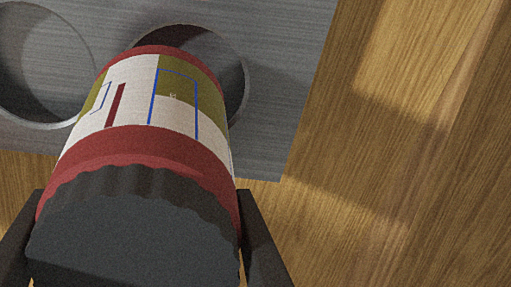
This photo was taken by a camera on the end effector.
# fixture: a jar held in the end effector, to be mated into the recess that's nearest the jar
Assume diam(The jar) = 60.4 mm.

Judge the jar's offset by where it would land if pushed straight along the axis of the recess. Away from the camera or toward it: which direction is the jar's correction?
Toward the camera.
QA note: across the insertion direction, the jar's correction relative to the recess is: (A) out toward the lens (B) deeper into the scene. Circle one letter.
A
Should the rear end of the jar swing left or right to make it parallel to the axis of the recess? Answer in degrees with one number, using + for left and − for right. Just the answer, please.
2
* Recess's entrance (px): [181, 89]
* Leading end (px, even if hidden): [157, 108]
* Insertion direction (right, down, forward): [0.07, -0.59, 0.80]
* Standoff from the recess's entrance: 21 mm
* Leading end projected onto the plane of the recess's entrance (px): [161, 89]
